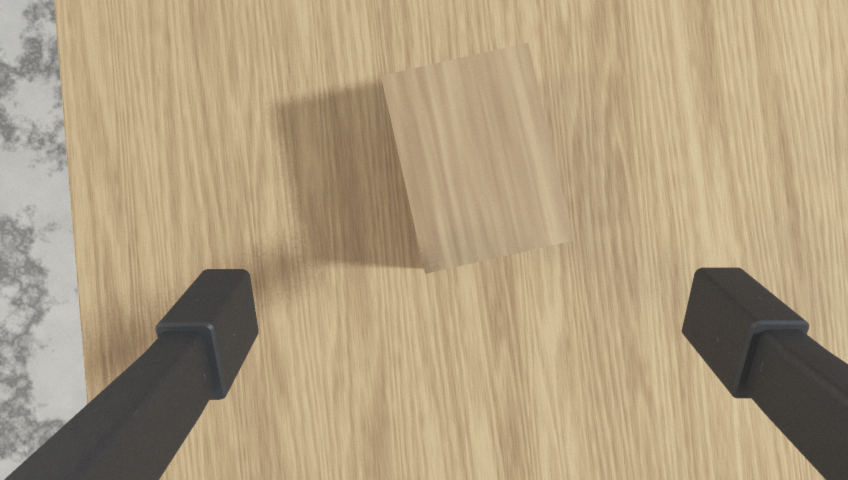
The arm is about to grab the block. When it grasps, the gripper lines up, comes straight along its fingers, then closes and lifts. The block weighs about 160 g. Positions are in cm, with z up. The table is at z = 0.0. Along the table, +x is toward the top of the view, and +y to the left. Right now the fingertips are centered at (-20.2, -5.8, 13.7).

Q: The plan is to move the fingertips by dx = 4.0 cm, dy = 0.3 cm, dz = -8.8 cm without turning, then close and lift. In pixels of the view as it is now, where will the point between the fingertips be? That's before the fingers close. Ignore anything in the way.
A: (442, 178)

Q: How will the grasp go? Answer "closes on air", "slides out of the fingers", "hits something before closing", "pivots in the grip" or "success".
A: success

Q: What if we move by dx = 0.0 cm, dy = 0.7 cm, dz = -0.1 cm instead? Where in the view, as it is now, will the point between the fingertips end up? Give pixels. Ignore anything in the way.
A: (438, 302)

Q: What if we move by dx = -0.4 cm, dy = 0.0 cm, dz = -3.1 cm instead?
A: (461, 306)

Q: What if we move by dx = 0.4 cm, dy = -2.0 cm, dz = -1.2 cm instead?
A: (549, 281)
